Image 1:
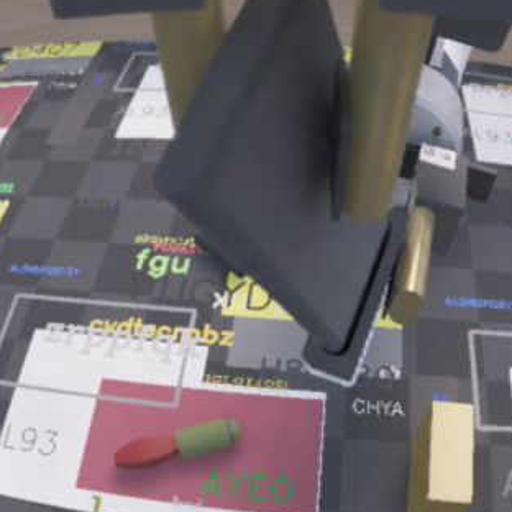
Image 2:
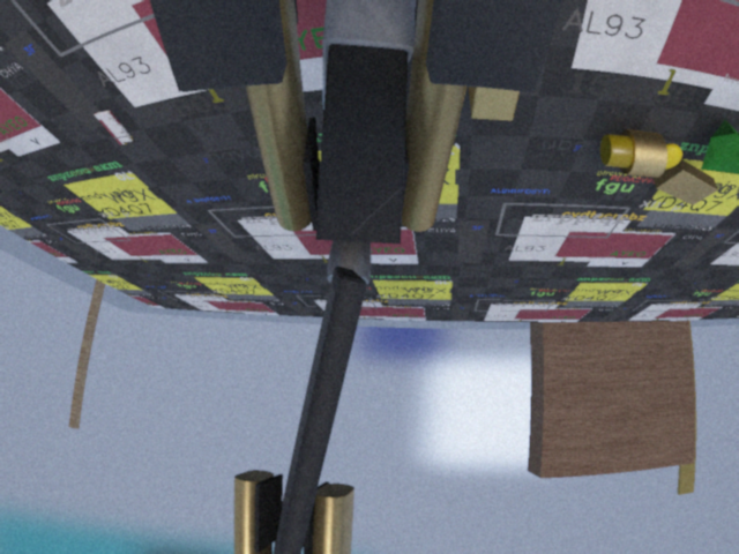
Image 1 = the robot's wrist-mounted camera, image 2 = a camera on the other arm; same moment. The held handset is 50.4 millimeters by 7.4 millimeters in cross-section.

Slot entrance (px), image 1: [357, 283]
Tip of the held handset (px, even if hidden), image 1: [356, 281]
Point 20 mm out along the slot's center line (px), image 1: [358, 270]
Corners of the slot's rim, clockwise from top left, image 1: [367, 211], [395, 221], [345, 359], [316, 348]
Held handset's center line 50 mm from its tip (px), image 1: [328, 225]
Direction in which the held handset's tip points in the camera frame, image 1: [0.22, 0.28, 0.94]
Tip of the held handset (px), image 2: [348, 271]
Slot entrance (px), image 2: [350, 240]
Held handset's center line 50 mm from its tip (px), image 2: [314, 420]
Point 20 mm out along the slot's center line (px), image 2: [347, 306]
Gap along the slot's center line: 9.5 mm
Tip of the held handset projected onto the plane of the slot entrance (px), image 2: [350, 240]
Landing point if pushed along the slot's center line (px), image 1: [355, 287]
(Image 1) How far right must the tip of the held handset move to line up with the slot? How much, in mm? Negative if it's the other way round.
+0.6
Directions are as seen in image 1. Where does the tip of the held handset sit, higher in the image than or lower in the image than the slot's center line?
Lower
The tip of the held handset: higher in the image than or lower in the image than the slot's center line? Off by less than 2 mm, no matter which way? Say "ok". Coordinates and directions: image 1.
ok
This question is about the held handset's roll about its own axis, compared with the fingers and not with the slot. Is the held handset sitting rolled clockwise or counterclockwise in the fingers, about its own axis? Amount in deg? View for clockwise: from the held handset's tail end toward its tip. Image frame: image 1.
Clockwise, 22 degrees
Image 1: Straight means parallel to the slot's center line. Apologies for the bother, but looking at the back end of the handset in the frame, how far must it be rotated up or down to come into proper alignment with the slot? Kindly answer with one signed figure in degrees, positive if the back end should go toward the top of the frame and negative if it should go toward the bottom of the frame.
-5°
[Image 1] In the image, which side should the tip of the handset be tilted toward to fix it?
Left
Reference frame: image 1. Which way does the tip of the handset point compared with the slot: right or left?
Right
